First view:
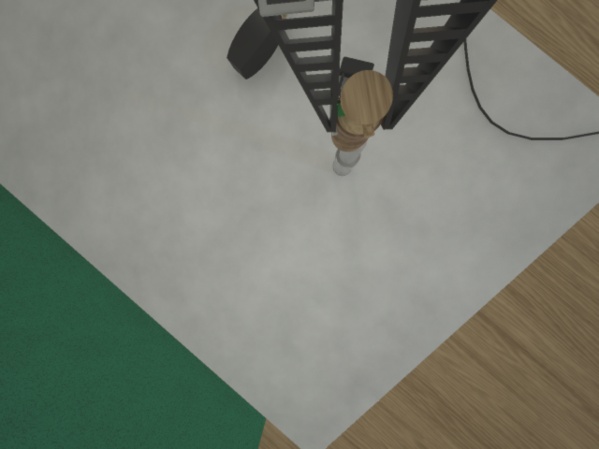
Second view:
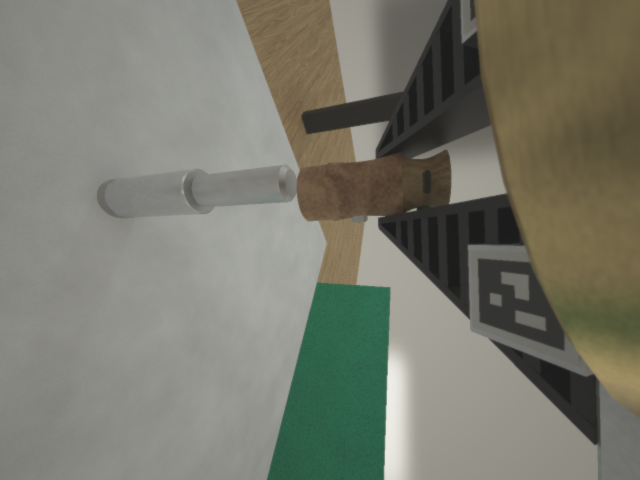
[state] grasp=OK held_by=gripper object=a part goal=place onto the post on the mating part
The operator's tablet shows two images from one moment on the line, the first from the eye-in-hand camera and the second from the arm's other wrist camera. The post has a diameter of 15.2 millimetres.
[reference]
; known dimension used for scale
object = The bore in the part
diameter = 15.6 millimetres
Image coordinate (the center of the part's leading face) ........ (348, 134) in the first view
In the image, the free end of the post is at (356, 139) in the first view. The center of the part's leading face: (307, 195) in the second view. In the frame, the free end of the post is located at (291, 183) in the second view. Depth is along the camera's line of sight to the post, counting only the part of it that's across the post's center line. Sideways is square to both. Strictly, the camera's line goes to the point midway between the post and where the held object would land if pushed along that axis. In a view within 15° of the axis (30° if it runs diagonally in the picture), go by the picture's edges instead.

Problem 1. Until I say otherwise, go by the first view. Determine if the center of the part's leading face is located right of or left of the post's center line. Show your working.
Leading end at (348, 134), post at (356, 139)
Gap along the axis ≈ 7.3 mm
Pushed straight on, it lands at (347, 137)
Its miss has a component of 8.5 px left
Scale that way ≈ 1.56 px/mm
Offset = 8.5 / 1.56 = 5.4 mm
So: left
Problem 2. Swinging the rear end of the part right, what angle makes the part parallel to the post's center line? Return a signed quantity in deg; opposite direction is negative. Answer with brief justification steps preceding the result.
Leading end at (348, 134)
30 mm back along its center line: (357, 116)
If it were straight, that would be at (355, 114)
The difference has a component of 2.3 px right
At about 2.11 px/mm, that's 2.3 / 2.11 = 1.1 mm
Its rear end leans asin(1.1 / 30) = 2° that way, so its leading end points left
So: -2
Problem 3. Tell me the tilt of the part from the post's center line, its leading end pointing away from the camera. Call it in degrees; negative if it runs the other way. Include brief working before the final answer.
If it were straight, the part would be seen about 17° from end-on
It's seen about 17° from end-on
Its rear end leans 17 - 17 = 0°
So: 0
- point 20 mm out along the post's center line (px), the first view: (361, 128)
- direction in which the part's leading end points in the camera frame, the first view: [0.08, -0.12, 0.99]
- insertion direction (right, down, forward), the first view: [0.12, -0.10, 0.99]
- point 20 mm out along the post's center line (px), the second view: (338, 179)
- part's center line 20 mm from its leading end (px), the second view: (357, 190)
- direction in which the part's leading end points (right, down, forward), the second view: [-0.95, 0.03, 0.32]
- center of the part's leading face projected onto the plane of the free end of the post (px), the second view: (290, 196)
